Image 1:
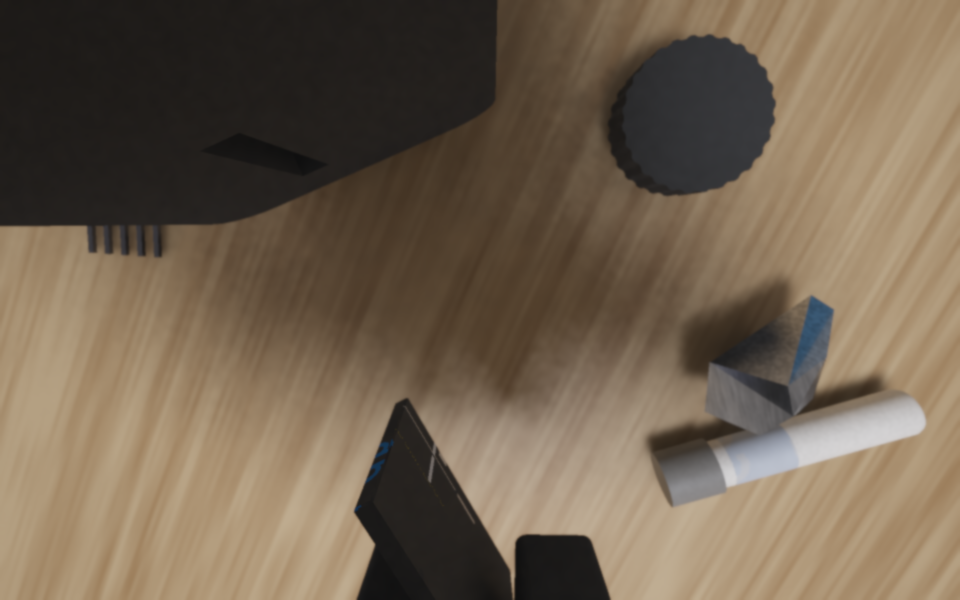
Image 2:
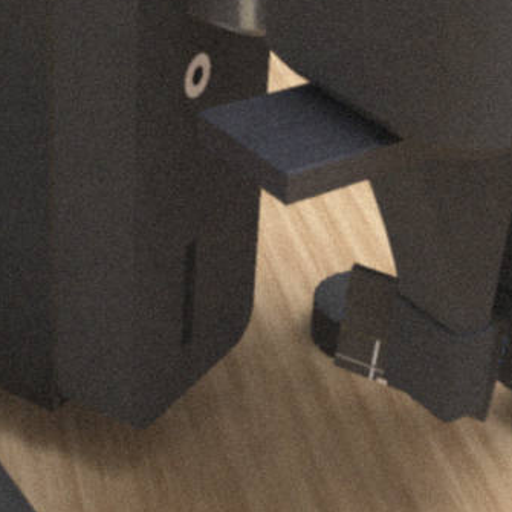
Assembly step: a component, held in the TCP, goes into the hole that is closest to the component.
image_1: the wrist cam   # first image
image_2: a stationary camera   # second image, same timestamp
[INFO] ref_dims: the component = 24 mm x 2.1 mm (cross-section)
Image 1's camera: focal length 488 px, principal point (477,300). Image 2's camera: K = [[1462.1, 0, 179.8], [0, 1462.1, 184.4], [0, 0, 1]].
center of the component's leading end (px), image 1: (385,441)
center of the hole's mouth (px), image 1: (278,159)
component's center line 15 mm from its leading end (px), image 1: (447,541)
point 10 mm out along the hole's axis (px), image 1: (312,234)
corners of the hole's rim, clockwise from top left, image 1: (199,151), (239,132), (329,164), (302,176)
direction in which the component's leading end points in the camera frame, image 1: [-0.47, -0.87, -0.18]
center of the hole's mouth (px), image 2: (188,294)
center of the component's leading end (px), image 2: (343,314)
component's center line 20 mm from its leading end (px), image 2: (439,349)
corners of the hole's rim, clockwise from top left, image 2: (185,246), (196,237), (192,339), (181,349)
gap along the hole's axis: 35.9 mm
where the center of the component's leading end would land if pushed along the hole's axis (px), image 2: (191,257)
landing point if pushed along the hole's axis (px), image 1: (247,146)

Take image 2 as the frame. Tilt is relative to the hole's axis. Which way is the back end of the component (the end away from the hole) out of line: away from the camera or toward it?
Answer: Away from the camera

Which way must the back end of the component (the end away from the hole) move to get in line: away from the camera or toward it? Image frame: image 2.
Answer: Toward it

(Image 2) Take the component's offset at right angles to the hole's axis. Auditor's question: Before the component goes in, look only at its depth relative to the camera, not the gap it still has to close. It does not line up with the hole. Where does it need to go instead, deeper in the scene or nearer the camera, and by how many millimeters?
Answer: Deeper in the scene, 4.9 mm

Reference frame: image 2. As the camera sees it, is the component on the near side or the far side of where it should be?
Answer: the near side

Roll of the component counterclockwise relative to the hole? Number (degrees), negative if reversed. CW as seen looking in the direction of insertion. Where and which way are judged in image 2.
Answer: -1

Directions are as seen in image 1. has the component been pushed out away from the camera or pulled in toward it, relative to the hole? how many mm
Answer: pulled in toward the camera, 8.5 mm

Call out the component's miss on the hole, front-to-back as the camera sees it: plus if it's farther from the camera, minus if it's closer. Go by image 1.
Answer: -8.5 mm

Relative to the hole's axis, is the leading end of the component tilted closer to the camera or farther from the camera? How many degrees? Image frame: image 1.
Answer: 1 degree closer
